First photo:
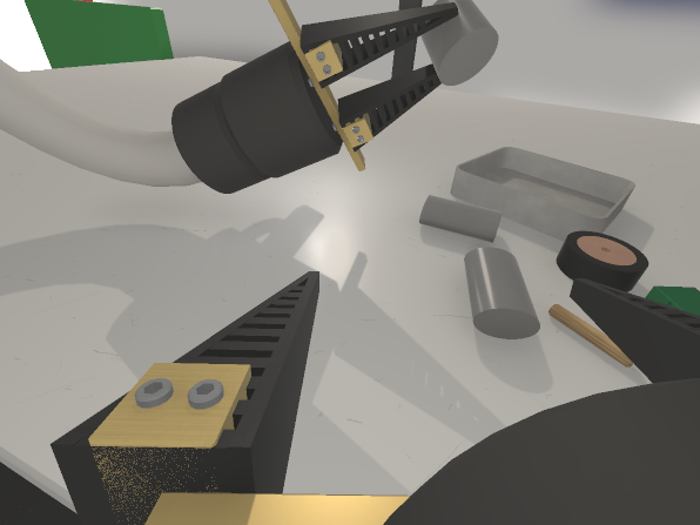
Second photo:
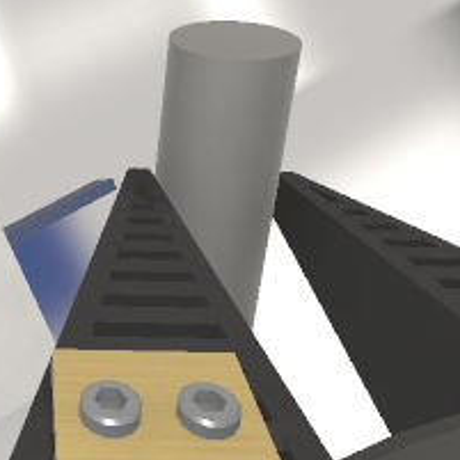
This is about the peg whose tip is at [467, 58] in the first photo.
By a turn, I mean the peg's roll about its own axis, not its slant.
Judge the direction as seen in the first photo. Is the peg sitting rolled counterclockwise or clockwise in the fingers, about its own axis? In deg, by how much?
counterclockwise, 23°

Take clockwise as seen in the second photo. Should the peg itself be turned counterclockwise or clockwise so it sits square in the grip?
counterclockwise
